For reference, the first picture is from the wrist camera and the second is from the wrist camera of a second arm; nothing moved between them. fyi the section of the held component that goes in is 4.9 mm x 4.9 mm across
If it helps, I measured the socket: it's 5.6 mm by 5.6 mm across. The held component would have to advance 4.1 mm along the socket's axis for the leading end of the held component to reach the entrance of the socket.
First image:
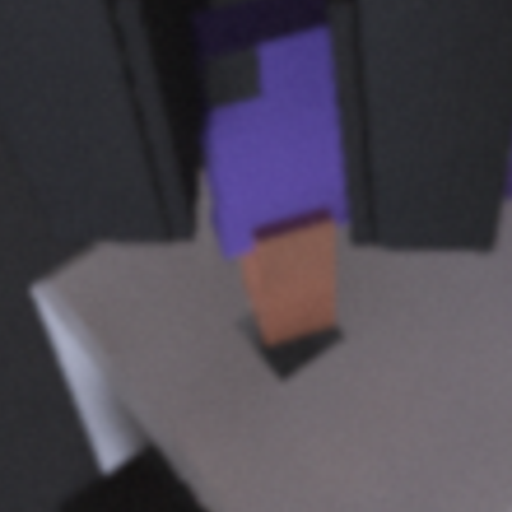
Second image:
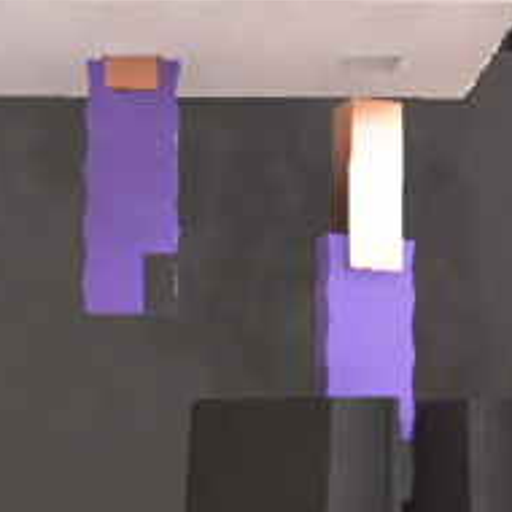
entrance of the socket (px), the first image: [290, 330]
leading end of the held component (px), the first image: [289, 304]
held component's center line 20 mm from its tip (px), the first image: [281, 165]
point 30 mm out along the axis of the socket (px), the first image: [253, 106]
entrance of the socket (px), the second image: [367, 64]
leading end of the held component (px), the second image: [366, 106]
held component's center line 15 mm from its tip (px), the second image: [365, 261]
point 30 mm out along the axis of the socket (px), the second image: [370, 379]
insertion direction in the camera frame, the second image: [0.00, -0.99, 0.12]
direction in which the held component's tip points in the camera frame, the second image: [0.02, -0.98, 0.17]
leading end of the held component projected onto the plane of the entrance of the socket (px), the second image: [366, 63]
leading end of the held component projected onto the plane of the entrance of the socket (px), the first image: [293, 330]

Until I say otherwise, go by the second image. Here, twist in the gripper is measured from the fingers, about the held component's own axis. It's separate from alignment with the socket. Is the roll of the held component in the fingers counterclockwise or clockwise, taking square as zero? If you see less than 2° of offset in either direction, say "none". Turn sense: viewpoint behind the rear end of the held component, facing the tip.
counterclockwise

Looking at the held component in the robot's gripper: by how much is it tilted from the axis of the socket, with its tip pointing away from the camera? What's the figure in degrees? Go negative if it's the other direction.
+3.0

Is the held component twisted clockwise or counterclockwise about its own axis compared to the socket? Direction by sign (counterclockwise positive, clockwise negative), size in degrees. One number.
-18.4

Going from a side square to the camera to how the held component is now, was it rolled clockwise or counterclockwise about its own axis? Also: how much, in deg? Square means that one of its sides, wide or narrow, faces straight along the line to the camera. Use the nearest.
23.5° clockwise
